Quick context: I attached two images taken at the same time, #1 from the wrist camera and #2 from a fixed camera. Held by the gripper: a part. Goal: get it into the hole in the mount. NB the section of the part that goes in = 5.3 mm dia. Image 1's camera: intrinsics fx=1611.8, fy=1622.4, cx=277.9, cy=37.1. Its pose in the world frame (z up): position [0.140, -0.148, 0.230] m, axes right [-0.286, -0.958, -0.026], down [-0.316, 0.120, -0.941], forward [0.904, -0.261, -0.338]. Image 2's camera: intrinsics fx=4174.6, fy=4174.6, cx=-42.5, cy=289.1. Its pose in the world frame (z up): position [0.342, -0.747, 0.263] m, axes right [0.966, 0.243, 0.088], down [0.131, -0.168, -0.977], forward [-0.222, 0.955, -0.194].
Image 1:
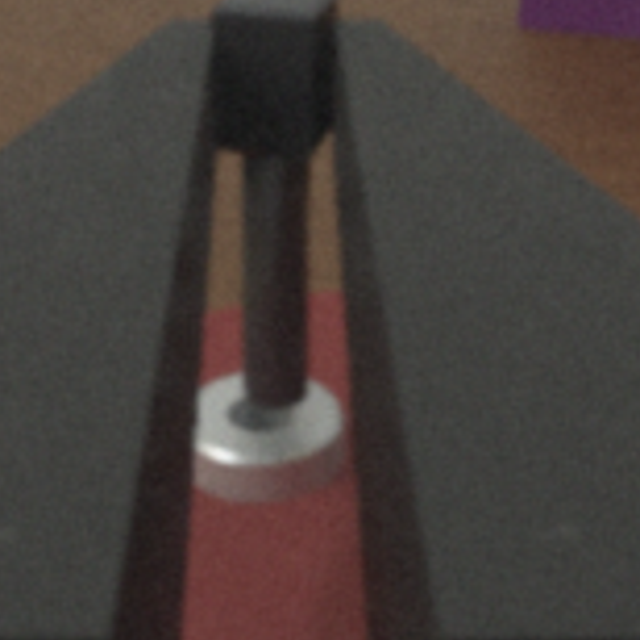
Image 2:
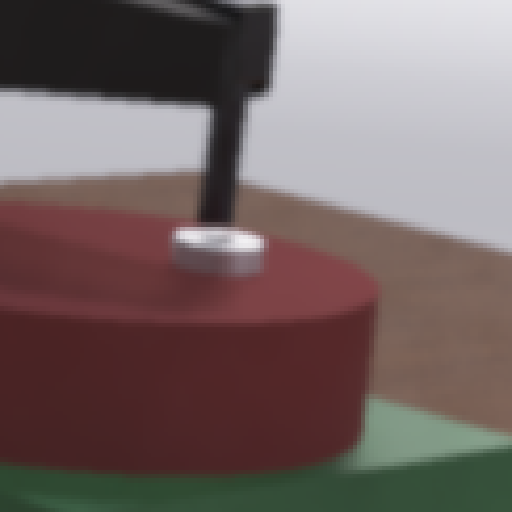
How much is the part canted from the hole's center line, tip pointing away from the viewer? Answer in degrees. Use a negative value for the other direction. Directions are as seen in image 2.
2
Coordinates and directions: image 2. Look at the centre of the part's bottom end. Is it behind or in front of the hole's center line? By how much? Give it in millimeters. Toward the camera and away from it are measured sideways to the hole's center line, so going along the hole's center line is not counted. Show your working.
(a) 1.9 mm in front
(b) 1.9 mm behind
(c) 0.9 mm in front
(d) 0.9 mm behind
Image 2: tip at (214, 225), hole at (218, 238)
Image 1: tip at (275, 392), hole at (261, 412)
Let g be the gap along the axis, d the offset away from image 2's camera, and s the offset to the right in image 2
s ≈ -0.8 mm
In image 2 it looks 1.8 mm out along the axis: 0.98 g + 0.18 d = 1.8
In image 1 it looks 1.2 mm across the axis (right is positive): -0.91 d - 0.42 s = 1.2
Solving: g = 2.0 mm, d = -0.9 mm
So: c
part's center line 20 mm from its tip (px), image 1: (275, 154)
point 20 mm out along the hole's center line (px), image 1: (253, 181)
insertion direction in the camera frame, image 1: [0.03, 0.94, 0.34]
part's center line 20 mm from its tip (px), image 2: (231, 85)
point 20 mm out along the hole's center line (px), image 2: (233, 98)
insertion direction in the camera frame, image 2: [-0.09, 0.98, 0.19]
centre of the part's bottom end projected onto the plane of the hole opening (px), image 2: (213, 239)
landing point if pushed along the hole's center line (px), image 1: (276, 414)
